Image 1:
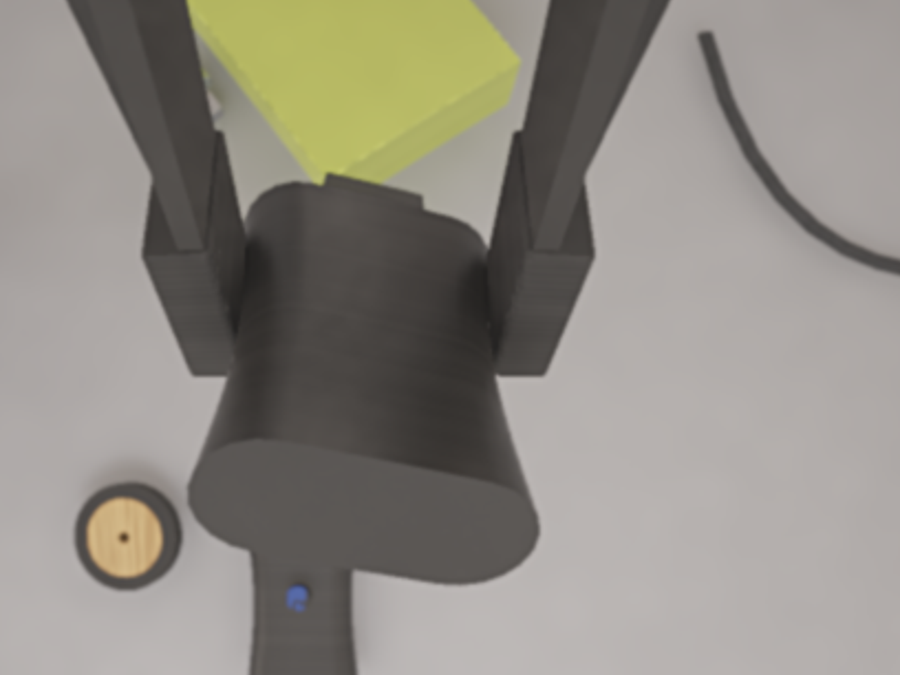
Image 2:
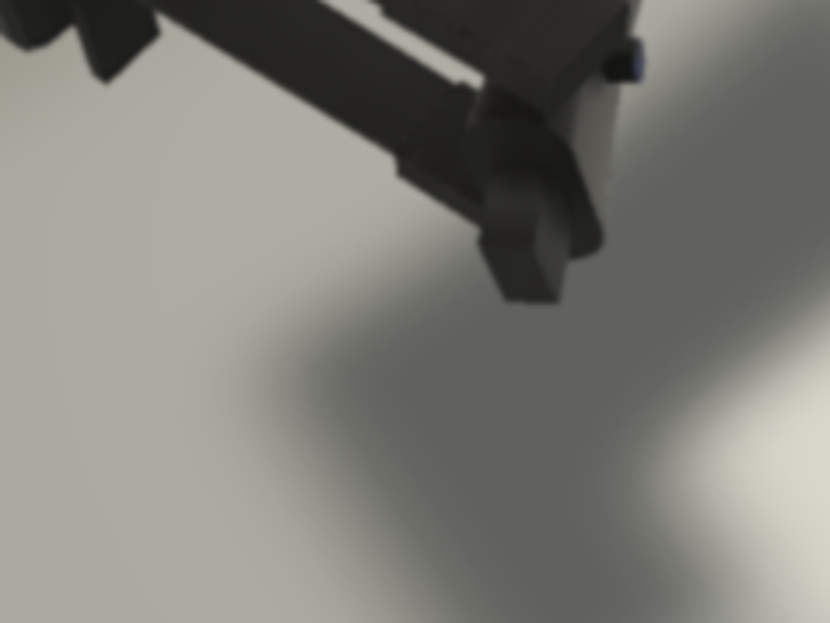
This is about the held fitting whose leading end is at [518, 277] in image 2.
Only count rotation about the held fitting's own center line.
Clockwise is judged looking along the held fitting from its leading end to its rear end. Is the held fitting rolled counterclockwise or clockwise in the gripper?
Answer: counterclockwise

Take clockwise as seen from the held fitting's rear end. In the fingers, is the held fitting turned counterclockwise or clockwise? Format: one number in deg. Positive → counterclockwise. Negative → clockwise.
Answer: -15

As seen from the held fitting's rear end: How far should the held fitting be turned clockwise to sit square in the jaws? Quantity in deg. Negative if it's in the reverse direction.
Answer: -15

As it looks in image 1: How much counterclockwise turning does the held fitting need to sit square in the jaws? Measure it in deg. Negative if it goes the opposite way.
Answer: +15
